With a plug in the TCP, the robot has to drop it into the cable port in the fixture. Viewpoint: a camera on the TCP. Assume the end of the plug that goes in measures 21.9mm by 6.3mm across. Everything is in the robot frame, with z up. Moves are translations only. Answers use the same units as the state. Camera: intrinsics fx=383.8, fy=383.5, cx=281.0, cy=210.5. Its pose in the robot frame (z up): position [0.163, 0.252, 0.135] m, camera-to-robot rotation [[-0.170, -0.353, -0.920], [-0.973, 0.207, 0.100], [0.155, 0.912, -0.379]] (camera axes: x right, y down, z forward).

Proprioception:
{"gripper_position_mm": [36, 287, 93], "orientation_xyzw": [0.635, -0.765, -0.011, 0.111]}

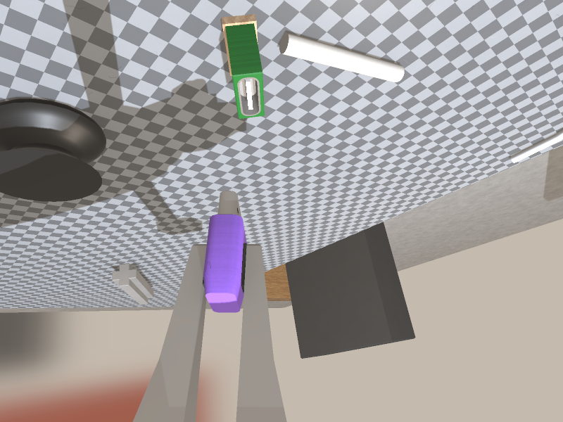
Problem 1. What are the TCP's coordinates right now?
[36, 287, 93]

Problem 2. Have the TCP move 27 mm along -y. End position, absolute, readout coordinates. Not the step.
[36, 260, 93]

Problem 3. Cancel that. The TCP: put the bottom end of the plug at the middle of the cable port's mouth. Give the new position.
[37, 274, 47]
